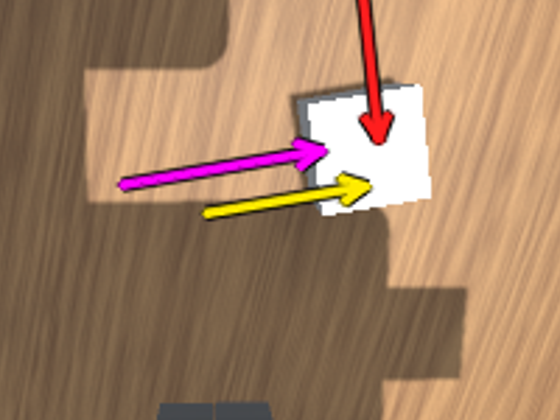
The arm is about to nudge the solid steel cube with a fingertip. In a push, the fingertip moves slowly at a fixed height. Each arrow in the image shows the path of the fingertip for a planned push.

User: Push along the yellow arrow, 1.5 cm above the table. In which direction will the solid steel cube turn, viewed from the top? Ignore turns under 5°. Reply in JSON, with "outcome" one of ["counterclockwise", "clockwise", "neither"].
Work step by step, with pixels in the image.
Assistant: The push goes from (207, 213) to (365, 186).
In the image, it goes mostly right.
The center of mass is at (361, 146).
The push's line passes below the center of mass.
Pushing right, below the center of mass, turns it counterclockwise.
Answer: {"outcome": "counterclockwise"}
